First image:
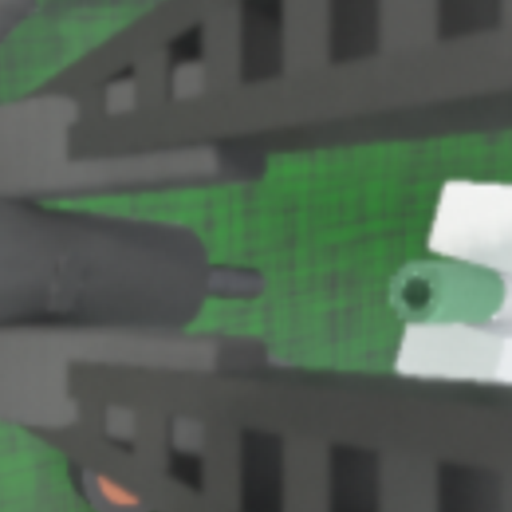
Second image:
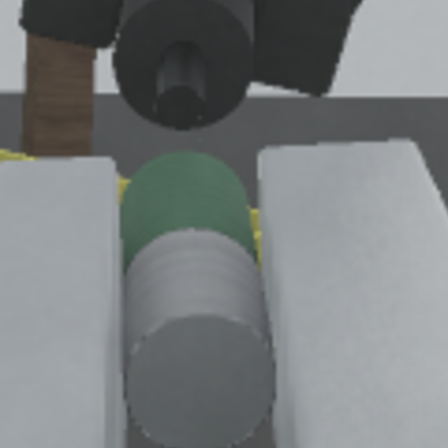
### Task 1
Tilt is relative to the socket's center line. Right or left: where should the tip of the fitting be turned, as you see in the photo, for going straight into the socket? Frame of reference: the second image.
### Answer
right
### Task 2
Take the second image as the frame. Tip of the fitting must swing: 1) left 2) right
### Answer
2
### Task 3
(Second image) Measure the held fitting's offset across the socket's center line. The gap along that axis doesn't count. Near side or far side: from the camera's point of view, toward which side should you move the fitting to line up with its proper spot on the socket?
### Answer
Near side
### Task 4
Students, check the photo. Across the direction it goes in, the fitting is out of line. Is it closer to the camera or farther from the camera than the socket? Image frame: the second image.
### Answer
Farther
